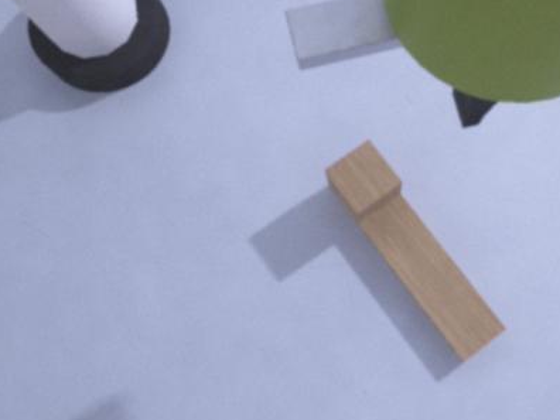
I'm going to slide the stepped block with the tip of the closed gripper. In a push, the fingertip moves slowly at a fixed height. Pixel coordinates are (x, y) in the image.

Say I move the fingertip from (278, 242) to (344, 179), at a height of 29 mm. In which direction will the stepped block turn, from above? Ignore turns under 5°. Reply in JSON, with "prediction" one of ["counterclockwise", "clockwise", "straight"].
{"prediction": "clockwise"}
